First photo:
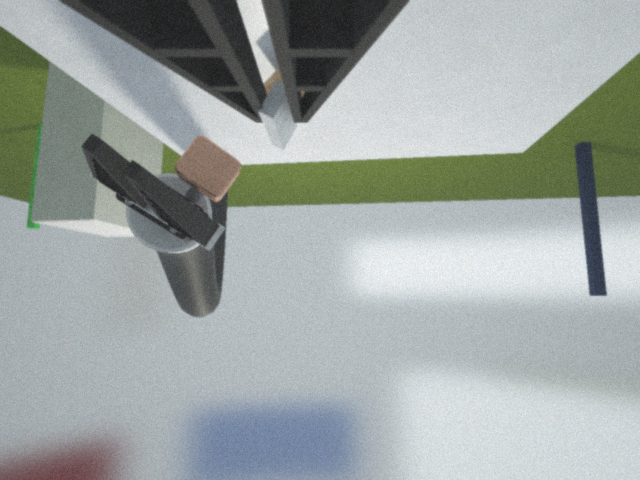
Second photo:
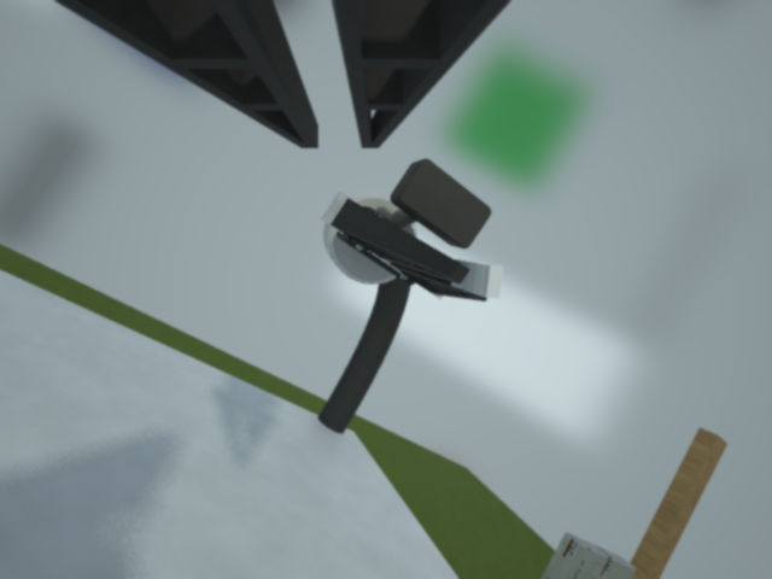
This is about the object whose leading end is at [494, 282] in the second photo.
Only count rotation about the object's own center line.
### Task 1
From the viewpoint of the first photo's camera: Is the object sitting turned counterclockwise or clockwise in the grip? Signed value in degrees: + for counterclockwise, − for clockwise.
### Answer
-28
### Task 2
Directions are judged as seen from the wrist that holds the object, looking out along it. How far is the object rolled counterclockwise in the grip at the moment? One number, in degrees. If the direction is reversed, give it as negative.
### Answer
-28
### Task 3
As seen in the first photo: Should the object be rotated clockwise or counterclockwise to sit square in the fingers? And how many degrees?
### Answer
Counterclockwise, 28°
